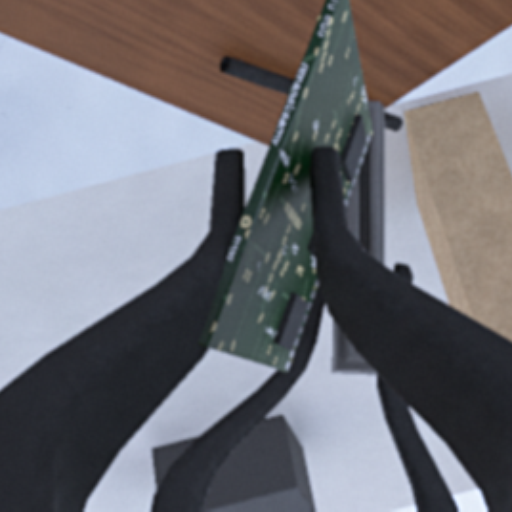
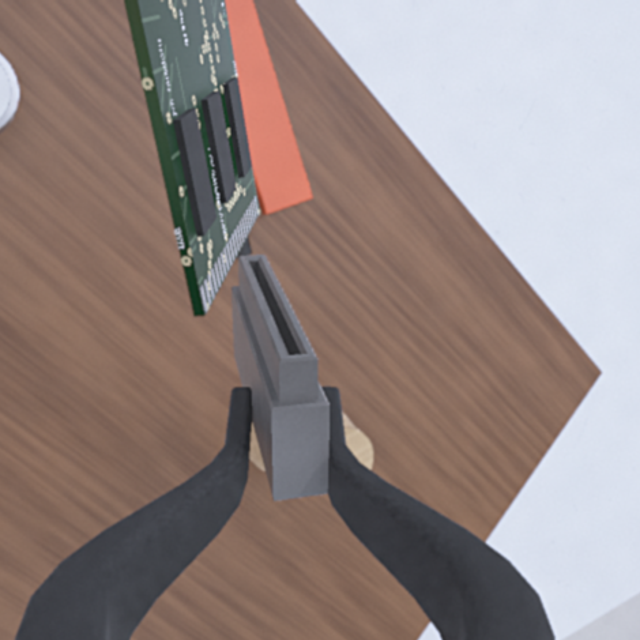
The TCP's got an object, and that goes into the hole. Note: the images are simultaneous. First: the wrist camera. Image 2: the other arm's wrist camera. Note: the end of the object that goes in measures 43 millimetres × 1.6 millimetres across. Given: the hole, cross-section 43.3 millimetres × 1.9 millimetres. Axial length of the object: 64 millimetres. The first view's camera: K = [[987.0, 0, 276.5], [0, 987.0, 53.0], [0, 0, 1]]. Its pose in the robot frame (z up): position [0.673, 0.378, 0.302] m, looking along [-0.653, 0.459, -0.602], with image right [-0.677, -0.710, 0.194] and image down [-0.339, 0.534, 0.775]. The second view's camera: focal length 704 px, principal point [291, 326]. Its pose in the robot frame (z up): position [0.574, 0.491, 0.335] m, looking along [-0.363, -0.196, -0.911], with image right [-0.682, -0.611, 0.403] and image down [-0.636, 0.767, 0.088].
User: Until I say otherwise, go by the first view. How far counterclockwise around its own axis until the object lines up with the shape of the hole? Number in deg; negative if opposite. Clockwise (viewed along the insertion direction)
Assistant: 19

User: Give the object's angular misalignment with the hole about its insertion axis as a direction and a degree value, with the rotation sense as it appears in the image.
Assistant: clockwise 19 deg

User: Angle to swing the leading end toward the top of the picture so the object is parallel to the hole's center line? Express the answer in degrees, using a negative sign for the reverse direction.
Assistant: 0

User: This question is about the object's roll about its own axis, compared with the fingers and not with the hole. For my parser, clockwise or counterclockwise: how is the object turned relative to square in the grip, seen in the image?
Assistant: clockwise

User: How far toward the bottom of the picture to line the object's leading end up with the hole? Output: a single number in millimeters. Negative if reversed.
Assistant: -5.5

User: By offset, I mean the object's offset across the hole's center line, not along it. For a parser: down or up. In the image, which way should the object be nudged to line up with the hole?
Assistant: up

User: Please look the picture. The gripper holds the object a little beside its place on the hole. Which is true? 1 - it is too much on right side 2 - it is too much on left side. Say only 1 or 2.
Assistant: 2

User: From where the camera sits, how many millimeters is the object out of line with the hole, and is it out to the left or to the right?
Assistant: 7.2 mm, to the left

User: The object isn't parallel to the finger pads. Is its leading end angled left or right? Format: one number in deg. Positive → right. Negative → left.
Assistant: 8
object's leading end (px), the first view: [327, 246]
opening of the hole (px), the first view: [364, 224]
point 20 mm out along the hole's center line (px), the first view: [373, 201]
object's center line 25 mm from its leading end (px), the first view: [311, 218]
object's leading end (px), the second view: [232, 257]
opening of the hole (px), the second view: [271, 297]
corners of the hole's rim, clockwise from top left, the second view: [248, 258], [257, 257], [302, 352], [289, 353]
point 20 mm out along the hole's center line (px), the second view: [268, 183]
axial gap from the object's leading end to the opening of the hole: 9.9 mm
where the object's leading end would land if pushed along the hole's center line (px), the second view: [235, 314]
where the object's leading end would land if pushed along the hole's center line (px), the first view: [324, 254]
